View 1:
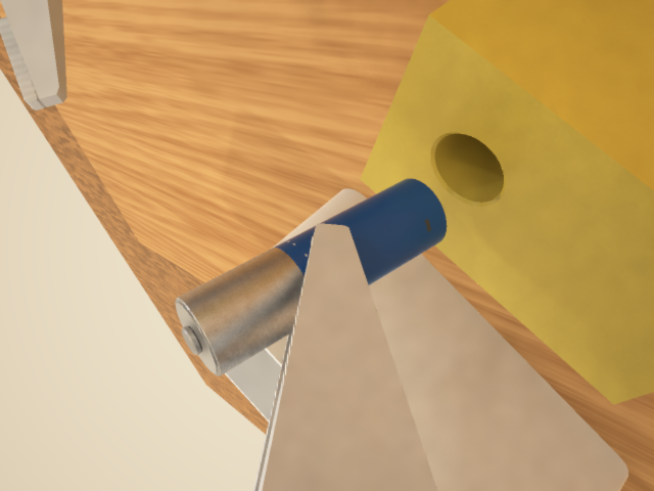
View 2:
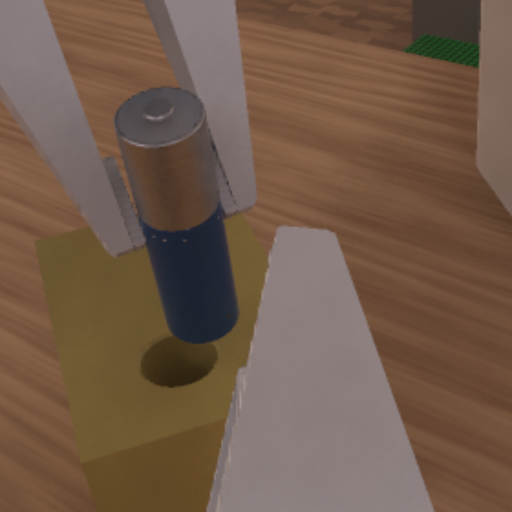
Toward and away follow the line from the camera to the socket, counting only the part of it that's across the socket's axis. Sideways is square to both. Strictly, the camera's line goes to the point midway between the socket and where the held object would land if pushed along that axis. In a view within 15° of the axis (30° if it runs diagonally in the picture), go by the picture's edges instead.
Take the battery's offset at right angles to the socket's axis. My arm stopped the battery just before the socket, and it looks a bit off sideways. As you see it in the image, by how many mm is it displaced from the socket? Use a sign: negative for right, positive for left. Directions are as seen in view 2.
-6.4 mm
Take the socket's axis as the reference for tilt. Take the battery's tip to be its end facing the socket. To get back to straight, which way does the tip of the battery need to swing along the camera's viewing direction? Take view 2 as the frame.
Toward the camera
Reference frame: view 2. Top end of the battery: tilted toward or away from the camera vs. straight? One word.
toward
